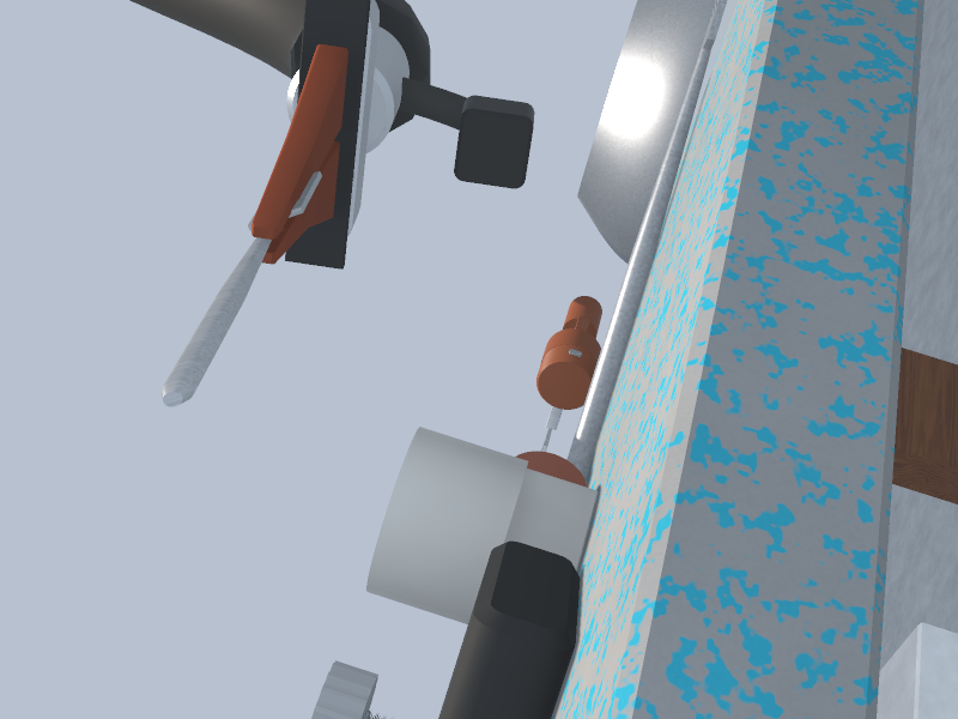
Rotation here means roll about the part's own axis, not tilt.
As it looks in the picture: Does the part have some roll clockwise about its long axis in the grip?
No
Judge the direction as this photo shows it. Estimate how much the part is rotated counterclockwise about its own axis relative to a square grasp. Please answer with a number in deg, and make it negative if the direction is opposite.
28.2
